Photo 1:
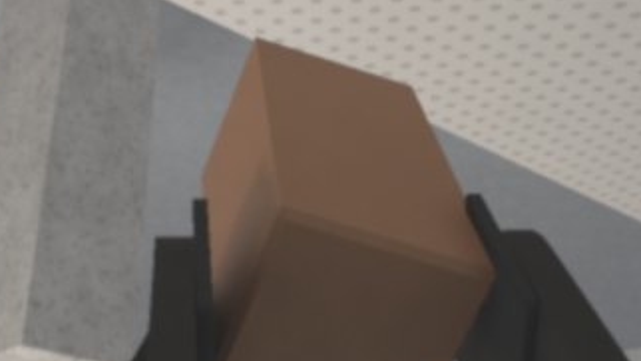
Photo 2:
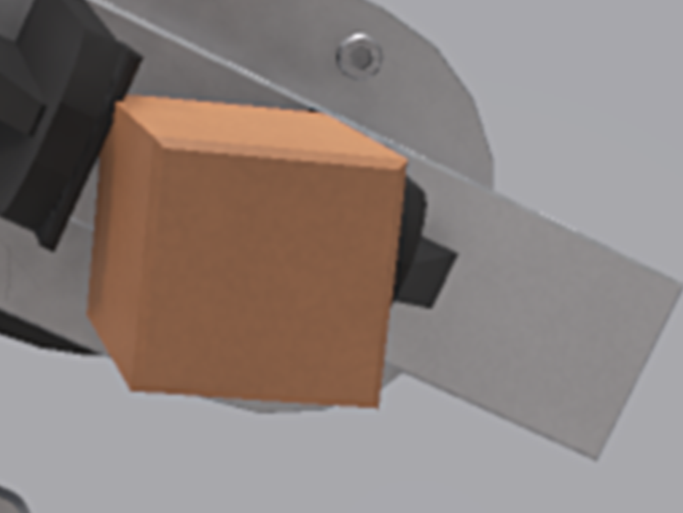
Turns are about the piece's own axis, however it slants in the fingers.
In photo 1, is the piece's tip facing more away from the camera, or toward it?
Away

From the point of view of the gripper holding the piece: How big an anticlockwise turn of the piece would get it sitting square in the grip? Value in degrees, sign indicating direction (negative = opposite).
20
